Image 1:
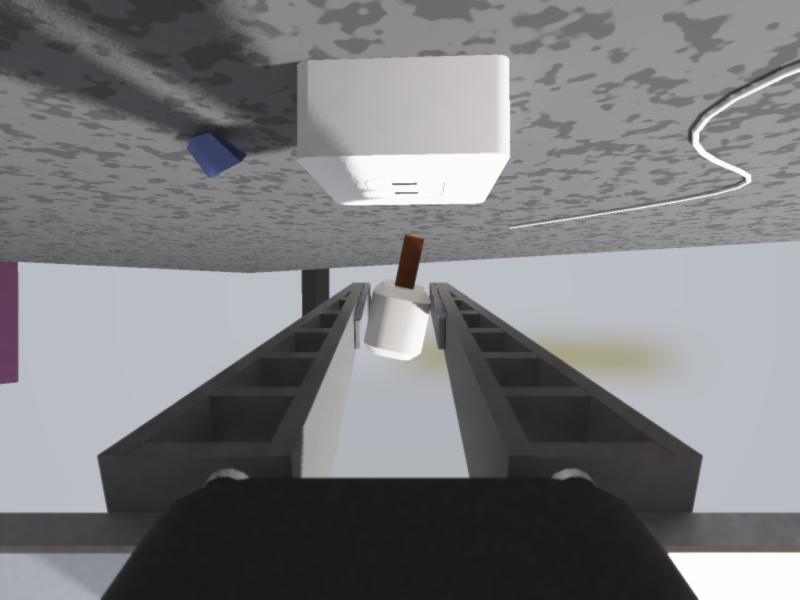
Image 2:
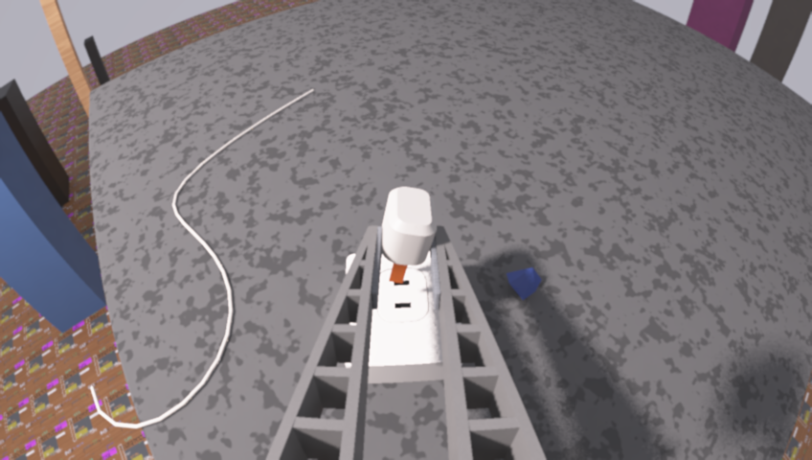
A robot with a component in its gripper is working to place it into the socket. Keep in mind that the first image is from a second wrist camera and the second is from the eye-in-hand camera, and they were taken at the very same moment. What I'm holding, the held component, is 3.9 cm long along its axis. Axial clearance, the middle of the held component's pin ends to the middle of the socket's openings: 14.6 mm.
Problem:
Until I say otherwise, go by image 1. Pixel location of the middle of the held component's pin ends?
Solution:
(414, 235)
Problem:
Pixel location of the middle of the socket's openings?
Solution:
(405, 188)
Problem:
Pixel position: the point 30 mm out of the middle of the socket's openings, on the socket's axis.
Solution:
(405, 282)
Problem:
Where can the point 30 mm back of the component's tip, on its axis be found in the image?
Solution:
(396, 323)
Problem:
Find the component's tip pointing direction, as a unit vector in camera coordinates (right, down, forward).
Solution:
[0.20, -0.97, -0.14]
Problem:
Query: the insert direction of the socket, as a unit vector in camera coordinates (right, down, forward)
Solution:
[0.00, -1.00, 0.00]
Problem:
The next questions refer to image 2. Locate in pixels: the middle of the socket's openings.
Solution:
(402, 293)
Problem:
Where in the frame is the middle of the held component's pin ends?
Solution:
(395, 271)
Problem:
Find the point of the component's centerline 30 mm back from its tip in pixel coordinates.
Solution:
(409, 221)
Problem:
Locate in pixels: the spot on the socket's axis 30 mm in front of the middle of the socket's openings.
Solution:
(401, 256)
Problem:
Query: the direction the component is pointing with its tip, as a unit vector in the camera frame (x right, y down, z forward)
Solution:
[-0.20, 0.73, 0.65]
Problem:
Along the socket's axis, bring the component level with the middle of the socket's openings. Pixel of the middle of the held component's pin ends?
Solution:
(396, 288)
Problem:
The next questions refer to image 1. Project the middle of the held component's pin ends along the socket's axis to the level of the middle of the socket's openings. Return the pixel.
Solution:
(414, 191)
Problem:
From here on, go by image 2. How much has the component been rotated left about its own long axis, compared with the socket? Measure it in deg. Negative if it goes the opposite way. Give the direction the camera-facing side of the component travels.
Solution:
3
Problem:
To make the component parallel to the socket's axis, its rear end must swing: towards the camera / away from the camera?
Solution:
towards
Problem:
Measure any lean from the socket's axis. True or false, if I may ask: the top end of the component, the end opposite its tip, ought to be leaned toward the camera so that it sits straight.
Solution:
True
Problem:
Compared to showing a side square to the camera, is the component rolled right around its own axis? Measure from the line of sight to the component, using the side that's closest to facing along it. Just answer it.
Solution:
yes
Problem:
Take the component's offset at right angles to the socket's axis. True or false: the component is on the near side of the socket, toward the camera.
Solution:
False
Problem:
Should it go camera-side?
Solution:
Yes.
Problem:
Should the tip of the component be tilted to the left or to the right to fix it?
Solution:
The tip should be tilted to the right.
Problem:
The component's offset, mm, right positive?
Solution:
-2.8 mm
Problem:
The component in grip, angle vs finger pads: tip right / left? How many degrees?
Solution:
left, 12 deg
